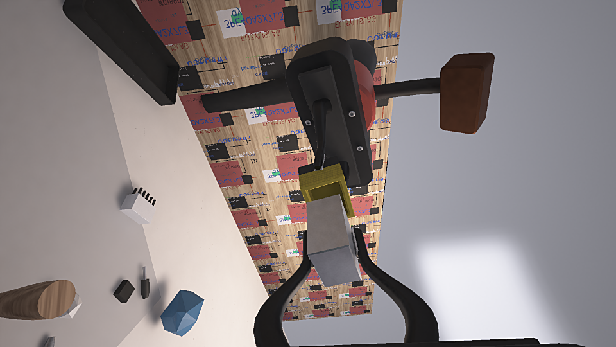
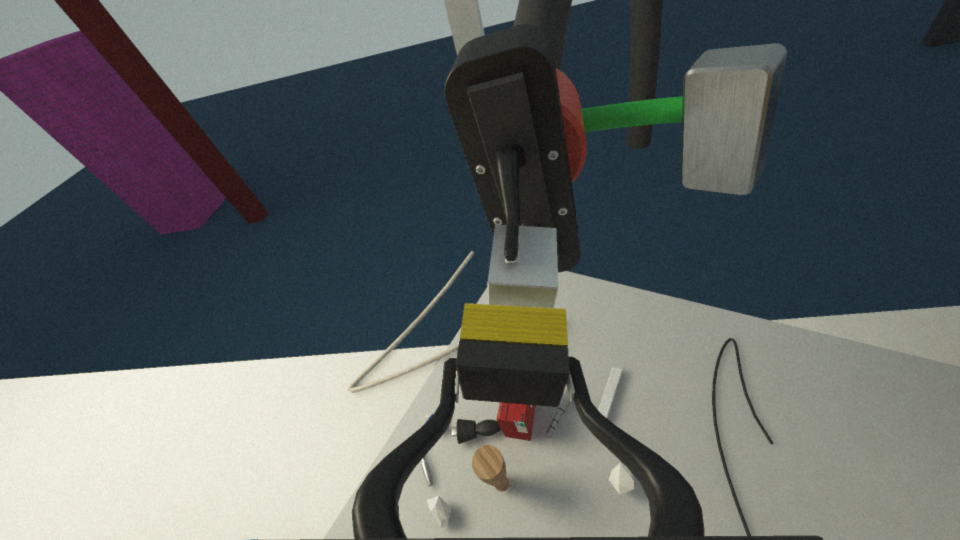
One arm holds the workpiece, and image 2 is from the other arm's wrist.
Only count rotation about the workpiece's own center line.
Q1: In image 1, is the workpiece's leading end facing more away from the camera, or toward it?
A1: Away

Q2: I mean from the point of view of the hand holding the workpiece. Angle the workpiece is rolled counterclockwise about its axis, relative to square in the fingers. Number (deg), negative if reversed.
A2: 15.7

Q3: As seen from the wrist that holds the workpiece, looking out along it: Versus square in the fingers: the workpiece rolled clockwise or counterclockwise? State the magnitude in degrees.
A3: Counterclockwise, 15.7°

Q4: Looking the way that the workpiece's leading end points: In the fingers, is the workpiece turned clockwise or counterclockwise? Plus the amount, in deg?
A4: Counterclockwise, 15.7°
